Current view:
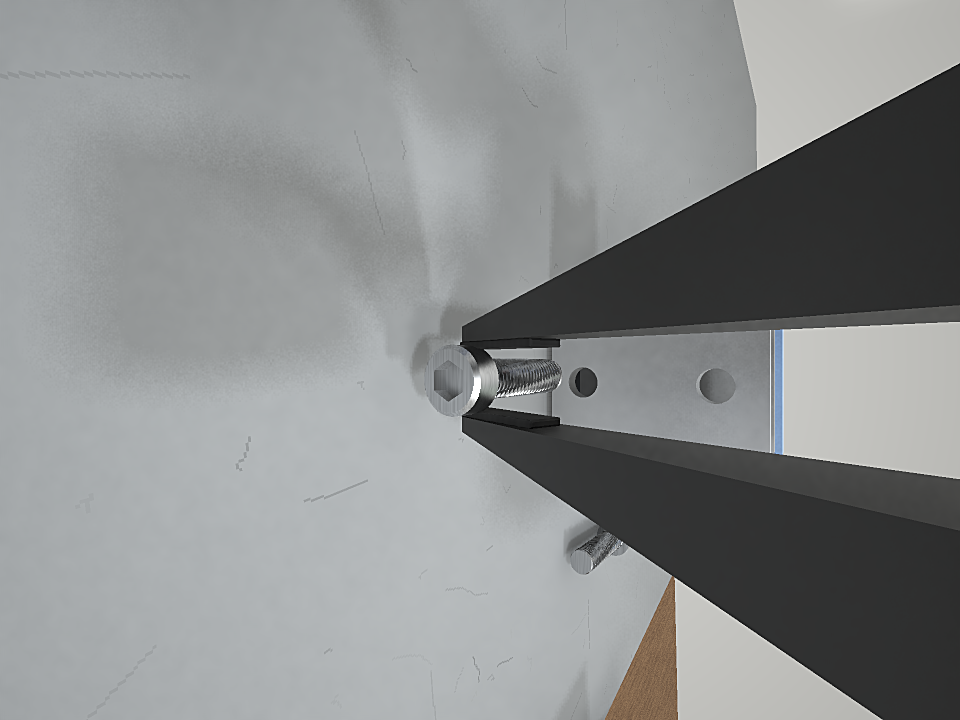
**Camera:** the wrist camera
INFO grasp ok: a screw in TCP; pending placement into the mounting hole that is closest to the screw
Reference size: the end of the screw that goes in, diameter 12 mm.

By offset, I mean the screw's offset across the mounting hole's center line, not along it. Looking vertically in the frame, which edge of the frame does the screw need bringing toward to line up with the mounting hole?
The bottom edge
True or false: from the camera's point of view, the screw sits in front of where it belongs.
True
